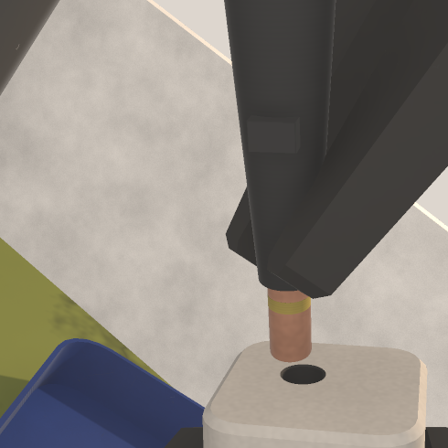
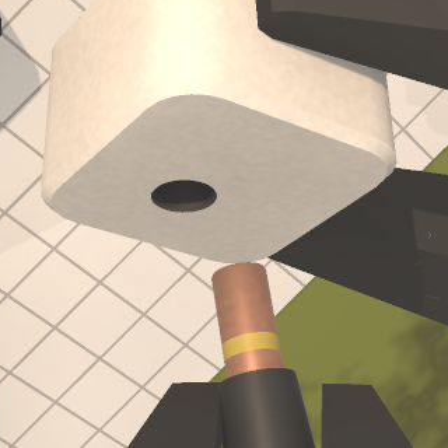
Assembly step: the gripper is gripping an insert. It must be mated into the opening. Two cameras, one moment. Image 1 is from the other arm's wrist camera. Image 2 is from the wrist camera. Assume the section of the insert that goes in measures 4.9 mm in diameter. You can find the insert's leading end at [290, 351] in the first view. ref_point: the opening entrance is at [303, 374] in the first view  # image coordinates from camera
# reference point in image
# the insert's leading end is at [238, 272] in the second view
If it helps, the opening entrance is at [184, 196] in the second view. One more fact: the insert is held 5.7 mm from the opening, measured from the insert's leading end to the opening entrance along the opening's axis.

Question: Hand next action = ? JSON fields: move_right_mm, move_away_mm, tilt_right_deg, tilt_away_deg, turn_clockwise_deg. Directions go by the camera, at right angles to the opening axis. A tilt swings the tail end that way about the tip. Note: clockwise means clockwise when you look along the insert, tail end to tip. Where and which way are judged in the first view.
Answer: {"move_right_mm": 1.5, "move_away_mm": 5.8, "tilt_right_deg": 1, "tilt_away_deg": 9, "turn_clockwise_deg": 0}
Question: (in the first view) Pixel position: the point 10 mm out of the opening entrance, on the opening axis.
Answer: [303, 299]
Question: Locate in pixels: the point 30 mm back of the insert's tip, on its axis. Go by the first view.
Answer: [283, 101]
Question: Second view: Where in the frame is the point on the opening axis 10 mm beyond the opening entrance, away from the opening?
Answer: [183, 301]
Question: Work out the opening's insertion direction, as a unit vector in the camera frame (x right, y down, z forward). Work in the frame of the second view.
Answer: [-0.05, -0.81, 0.58]
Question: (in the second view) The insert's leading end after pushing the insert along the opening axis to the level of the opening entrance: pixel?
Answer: [236, 215]
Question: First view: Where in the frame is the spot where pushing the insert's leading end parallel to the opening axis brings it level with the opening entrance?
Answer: [290, 395]
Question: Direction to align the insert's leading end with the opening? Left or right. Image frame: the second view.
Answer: Left
